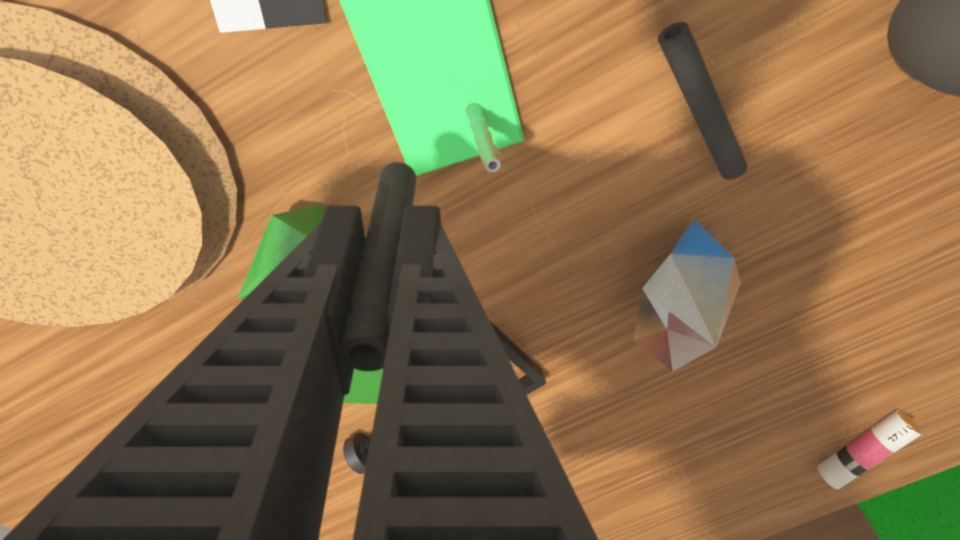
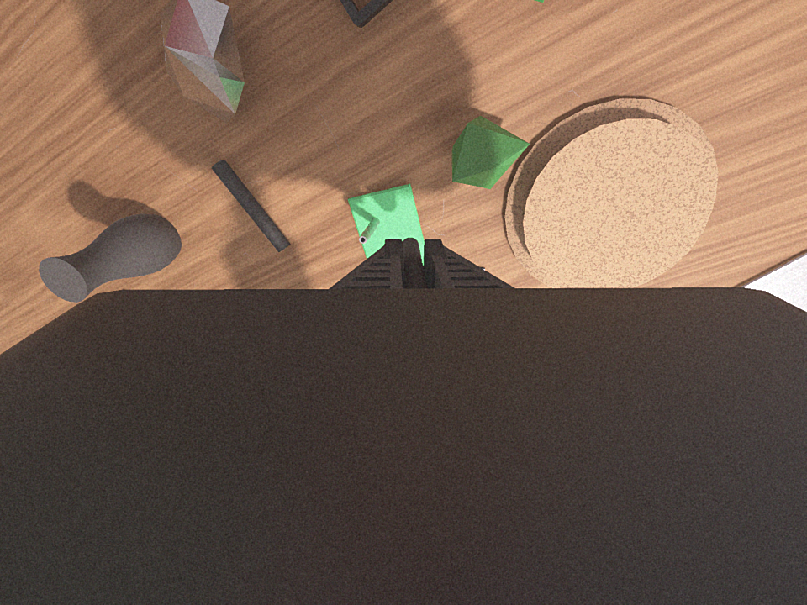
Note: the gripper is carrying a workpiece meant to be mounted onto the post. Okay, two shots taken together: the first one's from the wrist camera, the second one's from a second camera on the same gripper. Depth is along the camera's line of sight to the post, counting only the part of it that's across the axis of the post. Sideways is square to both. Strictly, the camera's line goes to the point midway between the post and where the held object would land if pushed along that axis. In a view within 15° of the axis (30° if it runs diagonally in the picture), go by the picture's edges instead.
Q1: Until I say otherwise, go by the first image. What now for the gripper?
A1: Swing the workpiece's tail end 9 degrees right, pivoting on its leading end. Shift the workpiece 21.1 mm right and 4.2 mm away from the camera. Then slide it straight on.

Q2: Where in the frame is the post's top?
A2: [492, 165]

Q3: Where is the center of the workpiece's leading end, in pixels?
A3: [398, 177]

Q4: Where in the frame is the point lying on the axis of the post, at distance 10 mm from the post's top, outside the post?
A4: [501, 189]

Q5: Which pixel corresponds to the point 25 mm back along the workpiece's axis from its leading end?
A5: [385, 247]

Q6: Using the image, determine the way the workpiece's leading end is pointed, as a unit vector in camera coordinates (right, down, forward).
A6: [0.00, -0.65, 0.76]

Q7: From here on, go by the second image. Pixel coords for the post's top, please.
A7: [362, 239]

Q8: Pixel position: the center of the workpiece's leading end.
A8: [409, 245]

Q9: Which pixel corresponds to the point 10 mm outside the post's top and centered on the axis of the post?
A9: [357, 247]

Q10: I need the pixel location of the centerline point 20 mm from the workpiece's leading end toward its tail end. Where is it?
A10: [412, 263]

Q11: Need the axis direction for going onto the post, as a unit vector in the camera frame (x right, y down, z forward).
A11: [0.13, -0.47, 0.87]

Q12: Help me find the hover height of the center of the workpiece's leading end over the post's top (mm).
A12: 2.5

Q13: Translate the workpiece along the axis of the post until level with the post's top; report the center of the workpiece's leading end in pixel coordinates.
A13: [410, 243]

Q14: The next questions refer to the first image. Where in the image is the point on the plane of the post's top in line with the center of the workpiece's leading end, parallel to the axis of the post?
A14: [397, 171]

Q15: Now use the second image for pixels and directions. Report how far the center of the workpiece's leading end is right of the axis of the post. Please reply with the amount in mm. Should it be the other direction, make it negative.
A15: 19.5

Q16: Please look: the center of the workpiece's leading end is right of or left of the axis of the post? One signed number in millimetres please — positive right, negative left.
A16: 19.5
